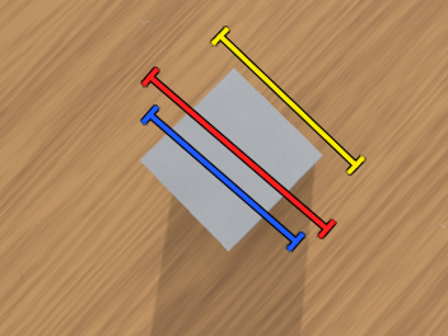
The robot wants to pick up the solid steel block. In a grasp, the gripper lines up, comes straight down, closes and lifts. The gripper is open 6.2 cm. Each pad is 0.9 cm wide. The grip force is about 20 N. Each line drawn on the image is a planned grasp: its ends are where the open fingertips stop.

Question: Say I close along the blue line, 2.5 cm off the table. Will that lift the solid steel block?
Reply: Yes
